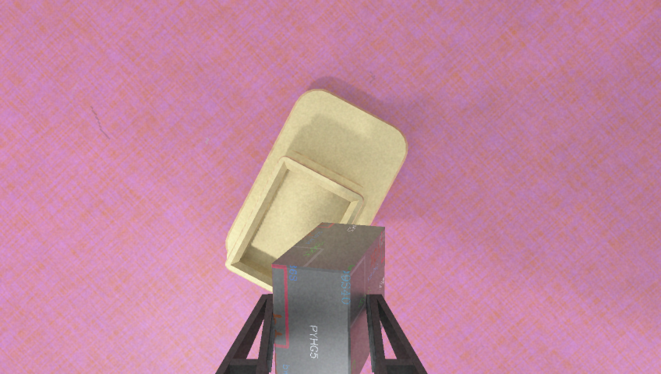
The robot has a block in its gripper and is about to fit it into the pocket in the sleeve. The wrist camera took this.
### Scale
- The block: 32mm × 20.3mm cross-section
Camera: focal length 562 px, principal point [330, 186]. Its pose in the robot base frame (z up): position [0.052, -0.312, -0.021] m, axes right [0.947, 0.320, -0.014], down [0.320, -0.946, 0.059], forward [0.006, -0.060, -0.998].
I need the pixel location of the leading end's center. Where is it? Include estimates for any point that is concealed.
[353, 272]
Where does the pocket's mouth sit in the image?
[294, 232]
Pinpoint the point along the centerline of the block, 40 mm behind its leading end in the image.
[312, 326]
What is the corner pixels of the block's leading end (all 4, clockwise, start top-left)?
[324, 223], [383, 227], [383, 321], [325, 314]
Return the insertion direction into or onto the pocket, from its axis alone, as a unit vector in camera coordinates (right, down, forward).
[0.01, -0.06, 1.00]
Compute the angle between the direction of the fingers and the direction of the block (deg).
25.9°
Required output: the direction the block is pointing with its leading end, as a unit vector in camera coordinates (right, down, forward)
[0.30, -0.20, 0.93]
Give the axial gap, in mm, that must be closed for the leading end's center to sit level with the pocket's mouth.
Unclear when looking along the axis: roughly 3 to 23 mm. A look from the side would help.
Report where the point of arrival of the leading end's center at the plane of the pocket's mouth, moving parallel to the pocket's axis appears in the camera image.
[352, 263]
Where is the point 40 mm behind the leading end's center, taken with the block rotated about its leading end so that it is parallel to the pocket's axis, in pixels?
[358, 306]
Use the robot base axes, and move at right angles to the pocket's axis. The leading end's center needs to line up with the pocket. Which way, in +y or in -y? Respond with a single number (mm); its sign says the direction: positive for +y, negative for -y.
3.7
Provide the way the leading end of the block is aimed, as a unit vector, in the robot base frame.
[0.22, 0.23, -0.95]
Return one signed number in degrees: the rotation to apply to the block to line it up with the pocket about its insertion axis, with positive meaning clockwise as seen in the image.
27.0
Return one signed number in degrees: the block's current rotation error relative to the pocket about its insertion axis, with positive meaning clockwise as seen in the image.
-27.0
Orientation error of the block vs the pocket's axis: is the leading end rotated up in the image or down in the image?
up
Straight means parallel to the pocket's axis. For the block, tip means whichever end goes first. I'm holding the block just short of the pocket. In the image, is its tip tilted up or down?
Up
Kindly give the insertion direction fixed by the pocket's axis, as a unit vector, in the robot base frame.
[0.00, 0.00, -1.00]
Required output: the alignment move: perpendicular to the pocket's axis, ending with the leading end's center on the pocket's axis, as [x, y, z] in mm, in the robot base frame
[-22.3, 3.7, 0.0]
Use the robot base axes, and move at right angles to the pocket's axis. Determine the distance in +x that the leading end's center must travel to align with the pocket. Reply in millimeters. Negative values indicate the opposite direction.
-22.3
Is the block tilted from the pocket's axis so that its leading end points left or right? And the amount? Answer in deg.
right, 16.6°
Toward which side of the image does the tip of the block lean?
Right
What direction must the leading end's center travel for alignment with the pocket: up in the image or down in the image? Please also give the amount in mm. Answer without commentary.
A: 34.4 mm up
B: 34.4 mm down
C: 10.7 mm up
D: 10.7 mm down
C
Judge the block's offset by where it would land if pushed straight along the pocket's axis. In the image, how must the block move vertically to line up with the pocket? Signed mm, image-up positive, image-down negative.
+10.7 mm
